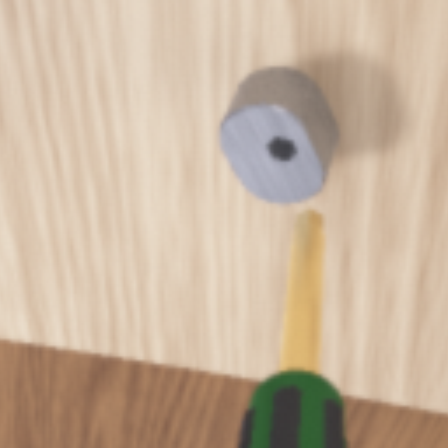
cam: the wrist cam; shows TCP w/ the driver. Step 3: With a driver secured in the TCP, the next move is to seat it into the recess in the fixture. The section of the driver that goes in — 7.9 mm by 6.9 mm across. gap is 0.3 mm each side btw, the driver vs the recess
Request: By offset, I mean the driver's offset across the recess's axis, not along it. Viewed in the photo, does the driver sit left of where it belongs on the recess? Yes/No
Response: No
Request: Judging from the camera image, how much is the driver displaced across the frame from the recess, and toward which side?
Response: 13 mm toward the right
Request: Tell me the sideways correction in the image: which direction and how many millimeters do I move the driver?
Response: Left, 13 mm
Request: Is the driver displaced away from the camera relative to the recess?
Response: Yes
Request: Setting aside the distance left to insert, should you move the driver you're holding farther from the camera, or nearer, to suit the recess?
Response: Nearer
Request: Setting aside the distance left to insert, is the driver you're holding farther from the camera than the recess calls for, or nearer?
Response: Farther
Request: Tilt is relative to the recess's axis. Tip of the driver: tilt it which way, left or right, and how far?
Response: 4° to the right
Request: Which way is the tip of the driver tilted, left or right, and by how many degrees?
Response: Left, 4 degrees
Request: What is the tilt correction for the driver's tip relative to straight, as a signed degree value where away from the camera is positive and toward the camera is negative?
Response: -20°
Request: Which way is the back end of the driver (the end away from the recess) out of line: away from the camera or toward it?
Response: Toward it
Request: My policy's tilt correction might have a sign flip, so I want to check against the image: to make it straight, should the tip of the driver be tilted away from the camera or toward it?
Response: The tip should be tilted toward the camera.
